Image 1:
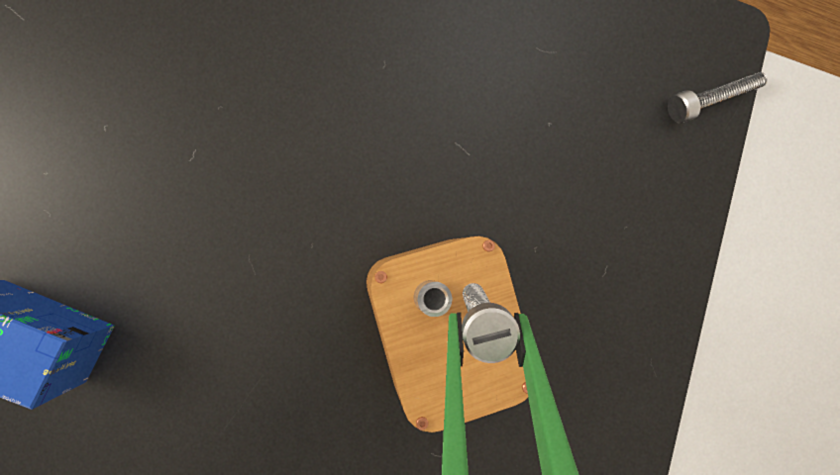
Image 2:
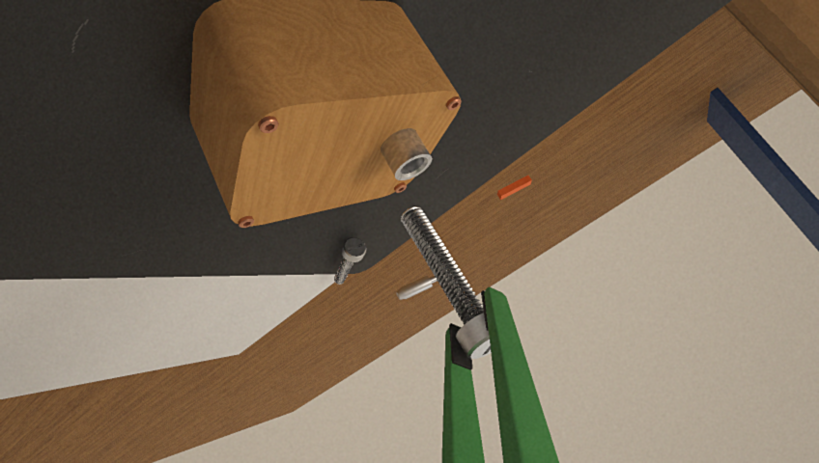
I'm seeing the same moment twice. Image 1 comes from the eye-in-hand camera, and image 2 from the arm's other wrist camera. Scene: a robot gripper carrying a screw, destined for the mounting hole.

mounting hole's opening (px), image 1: (434, 299)
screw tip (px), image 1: (473, 293)
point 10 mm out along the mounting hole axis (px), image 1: (439, 301)
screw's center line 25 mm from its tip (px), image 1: (480, 310)
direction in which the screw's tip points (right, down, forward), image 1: [0.01, -0.12, 0.99]
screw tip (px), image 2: (411, 214)
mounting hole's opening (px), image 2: (413, 167)
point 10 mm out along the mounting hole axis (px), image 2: (428, 192)
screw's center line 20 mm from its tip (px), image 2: (439, 259)
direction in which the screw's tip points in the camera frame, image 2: [-0.44, -0.74, 0.51]
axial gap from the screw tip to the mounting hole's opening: 9.8 mm
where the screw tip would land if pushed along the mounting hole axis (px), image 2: (397, 190)
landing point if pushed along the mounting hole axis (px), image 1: (466, 291)
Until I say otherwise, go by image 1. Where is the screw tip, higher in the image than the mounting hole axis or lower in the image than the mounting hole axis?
higher
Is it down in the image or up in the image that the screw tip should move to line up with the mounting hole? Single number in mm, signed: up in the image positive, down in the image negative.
-3.0
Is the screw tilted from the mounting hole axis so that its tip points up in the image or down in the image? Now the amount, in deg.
8 degrees up
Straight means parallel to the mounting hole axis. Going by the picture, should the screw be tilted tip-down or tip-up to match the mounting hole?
tip-down
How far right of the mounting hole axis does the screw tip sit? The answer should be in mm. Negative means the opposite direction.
12.4
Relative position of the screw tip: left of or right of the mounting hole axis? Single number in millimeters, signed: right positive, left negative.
12.4
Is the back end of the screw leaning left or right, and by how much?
Left, 9°
